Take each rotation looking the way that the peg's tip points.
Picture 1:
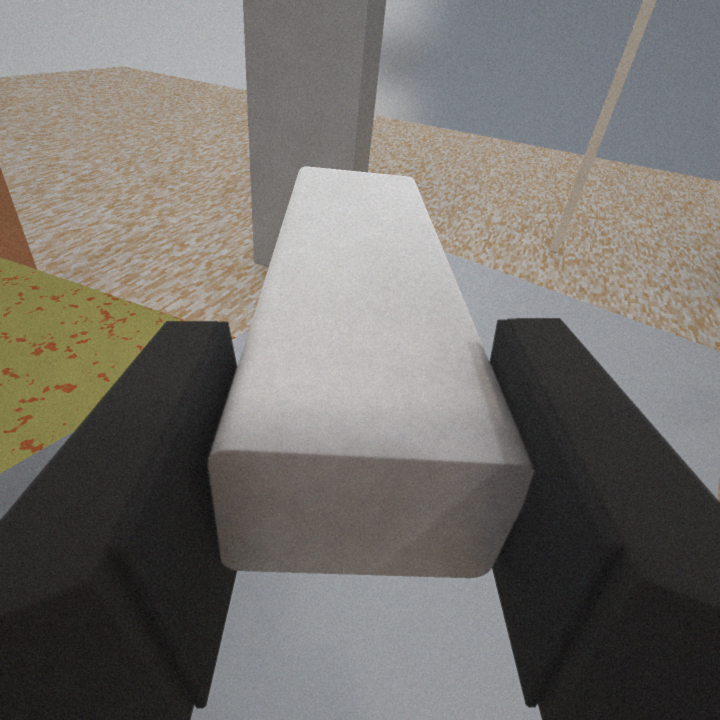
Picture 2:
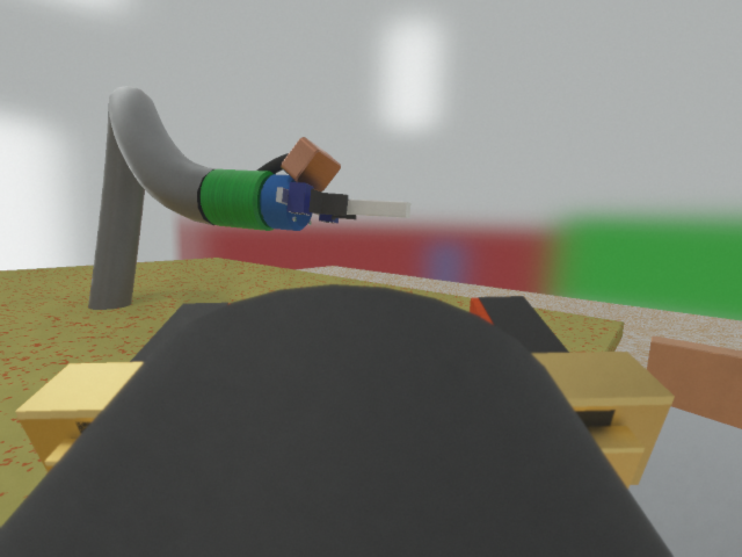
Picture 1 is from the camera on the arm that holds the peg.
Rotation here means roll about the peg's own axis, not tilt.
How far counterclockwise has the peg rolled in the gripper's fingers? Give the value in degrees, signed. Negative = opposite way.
-6

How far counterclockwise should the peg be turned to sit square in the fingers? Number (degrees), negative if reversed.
6
